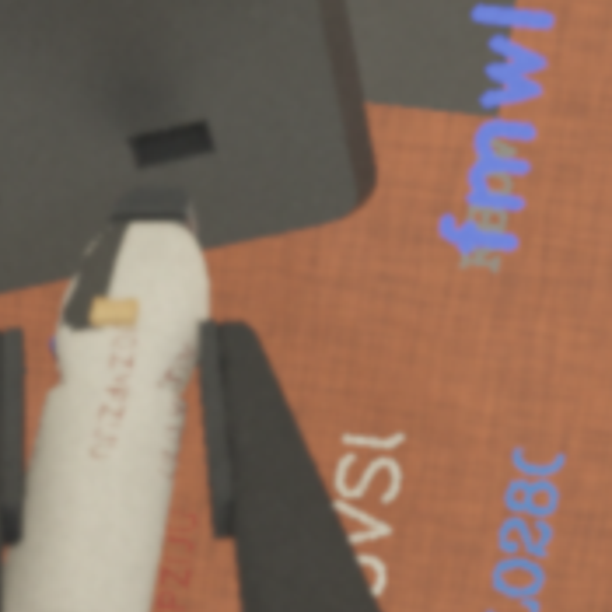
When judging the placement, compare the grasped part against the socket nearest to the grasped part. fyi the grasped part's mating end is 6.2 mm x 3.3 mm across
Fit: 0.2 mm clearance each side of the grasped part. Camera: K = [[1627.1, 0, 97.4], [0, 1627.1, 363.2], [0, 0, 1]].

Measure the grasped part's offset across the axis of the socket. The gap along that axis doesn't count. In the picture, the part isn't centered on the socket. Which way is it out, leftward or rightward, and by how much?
Leftward, 1.4 mm
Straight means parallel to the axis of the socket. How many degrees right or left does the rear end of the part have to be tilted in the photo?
13.0° right.
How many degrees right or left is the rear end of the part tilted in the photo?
13.0° left.
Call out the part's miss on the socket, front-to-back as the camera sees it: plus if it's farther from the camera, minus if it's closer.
+1.1 mm
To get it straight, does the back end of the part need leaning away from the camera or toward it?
Toward the camera
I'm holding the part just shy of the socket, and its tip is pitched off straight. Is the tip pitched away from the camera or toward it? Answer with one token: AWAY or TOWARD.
TOWARD
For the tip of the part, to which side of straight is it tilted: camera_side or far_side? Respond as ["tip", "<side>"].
["tip", "camera_side"]
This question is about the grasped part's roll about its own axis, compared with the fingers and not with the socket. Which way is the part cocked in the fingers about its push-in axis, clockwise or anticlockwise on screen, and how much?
anticlockwise, 11.6°
